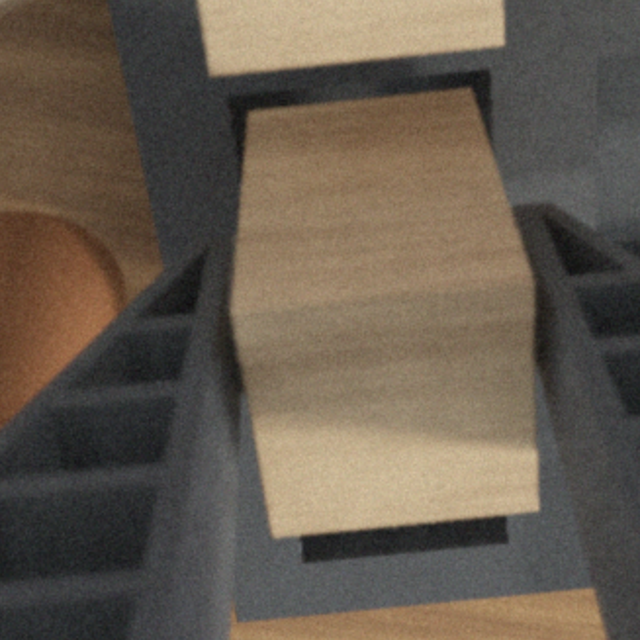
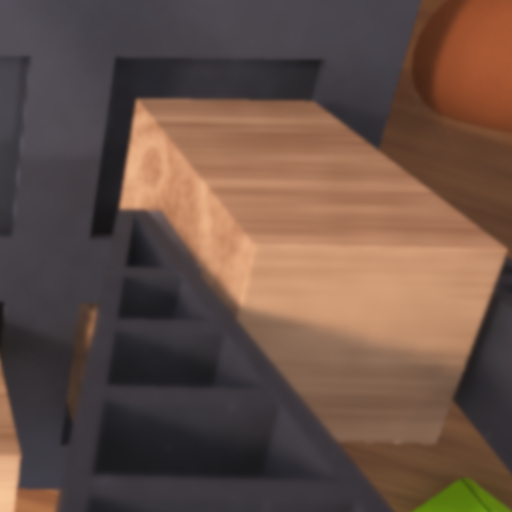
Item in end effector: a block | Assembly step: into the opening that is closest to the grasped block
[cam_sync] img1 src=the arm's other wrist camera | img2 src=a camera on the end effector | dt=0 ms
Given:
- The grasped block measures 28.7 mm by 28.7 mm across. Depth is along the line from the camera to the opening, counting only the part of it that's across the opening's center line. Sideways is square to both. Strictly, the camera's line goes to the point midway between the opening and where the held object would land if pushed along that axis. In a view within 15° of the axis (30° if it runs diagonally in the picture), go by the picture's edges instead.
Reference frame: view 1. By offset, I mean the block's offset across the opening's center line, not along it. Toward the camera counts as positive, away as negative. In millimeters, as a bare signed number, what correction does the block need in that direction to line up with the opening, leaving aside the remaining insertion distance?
-2.6
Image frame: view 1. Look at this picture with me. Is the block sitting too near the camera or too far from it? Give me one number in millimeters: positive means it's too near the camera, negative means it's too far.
+2.6 mm
